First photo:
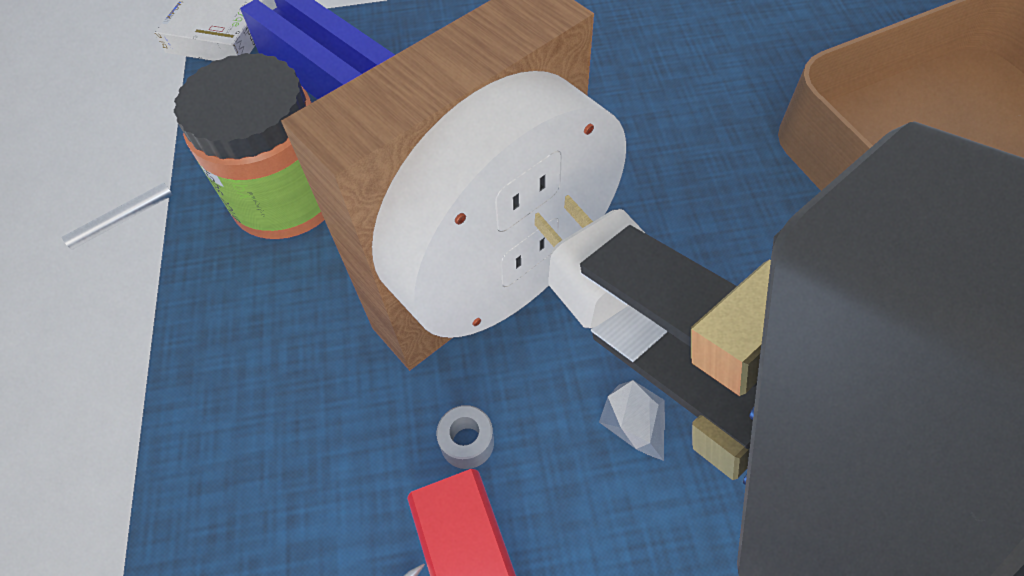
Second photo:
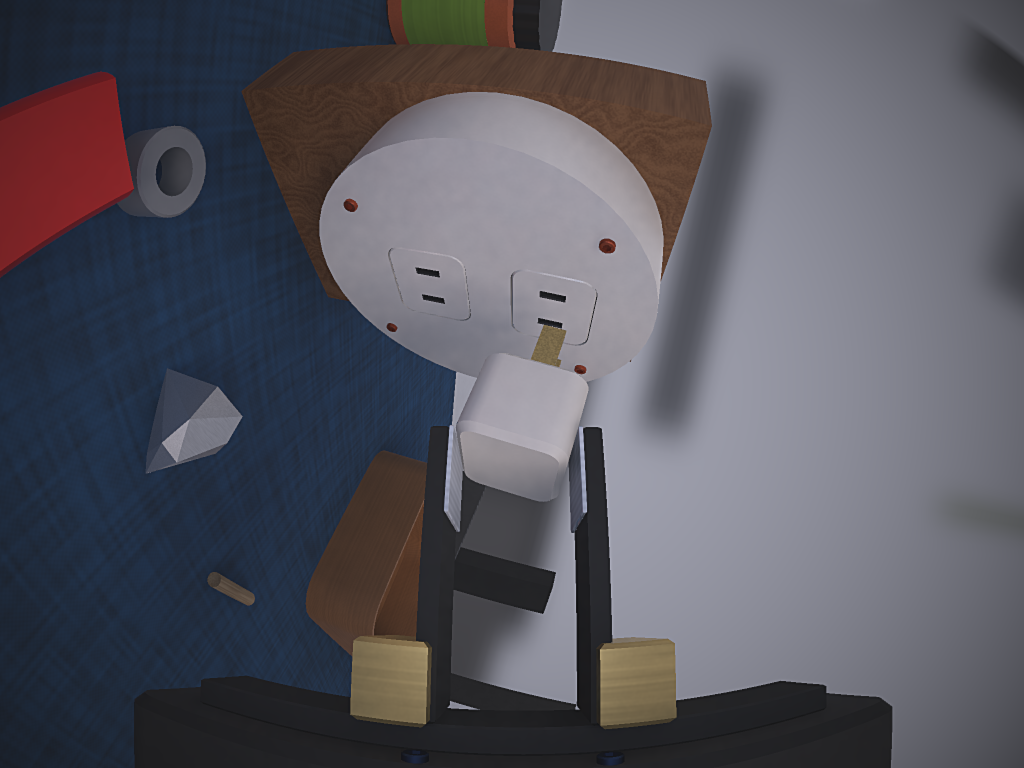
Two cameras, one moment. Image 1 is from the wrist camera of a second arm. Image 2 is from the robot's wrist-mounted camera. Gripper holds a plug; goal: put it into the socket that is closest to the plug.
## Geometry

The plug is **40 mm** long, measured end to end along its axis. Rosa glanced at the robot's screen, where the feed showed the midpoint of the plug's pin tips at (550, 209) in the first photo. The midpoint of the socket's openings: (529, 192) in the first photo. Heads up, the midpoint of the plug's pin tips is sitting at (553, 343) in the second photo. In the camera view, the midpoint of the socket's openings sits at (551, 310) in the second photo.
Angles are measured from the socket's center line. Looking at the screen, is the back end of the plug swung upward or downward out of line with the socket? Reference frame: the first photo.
downward
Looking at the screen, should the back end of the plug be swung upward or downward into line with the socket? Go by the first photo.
upward
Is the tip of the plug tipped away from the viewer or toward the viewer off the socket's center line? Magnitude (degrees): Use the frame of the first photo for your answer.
Away, 1°
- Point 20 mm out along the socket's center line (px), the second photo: (535, 365)
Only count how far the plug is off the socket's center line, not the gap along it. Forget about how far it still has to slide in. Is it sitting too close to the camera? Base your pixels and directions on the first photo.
Yes
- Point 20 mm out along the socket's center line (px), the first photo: (568, 225)
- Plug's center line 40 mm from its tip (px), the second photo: (508, 468)
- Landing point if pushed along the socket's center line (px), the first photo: (526, 188)
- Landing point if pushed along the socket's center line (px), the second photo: (562, 310)
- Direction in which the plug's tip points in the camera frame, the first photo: [-0.57, -0.72, 0.40]
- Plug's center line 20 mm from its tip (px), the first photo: (586, 249)
